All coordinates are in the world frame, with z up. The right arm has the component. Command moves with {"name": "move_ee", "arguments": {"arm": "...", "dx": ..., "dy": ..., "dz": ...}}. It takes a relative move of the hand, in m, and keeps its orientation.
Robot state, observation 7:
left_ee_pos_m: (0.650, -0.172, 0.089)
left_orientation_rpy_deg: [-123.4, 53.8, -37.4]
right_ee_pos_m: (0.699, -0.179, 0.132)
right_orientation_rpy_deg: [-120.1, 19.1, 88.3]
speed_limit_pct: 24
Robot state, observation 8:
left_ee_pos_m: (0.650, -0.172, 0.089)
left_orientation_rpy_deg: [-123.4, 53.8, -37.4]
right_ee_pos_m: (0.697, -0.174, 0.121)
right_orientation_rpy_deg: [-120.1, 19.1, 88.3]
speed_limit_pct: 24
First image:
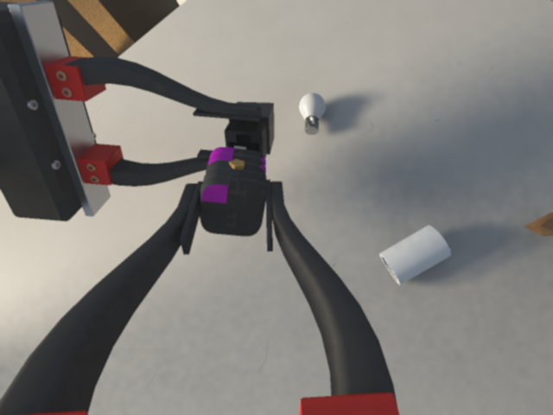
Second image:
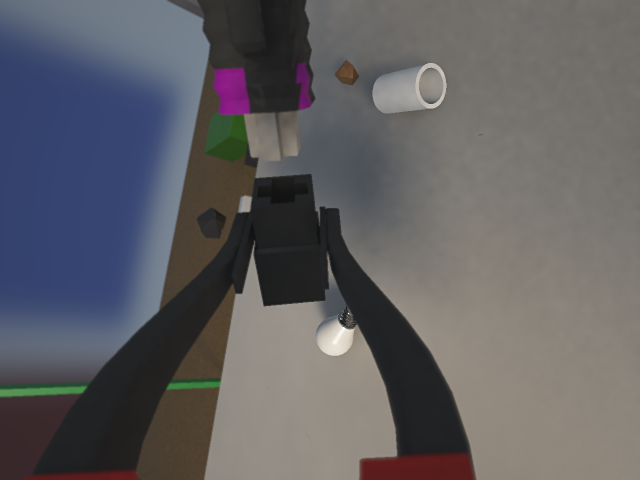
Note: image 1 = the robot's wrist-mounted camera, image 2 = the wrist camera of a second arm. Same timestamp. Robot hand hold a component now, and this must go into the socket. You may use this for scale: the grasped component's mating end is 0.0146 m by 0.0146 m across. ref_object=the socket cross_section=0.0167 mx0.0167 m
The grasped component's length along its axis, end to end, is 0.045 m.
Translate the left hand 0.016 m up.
{"name": "move_ee", "arguments": {"arm": "left", "dx": 0.000, "dy": 0.000, "dz": 0.016}}
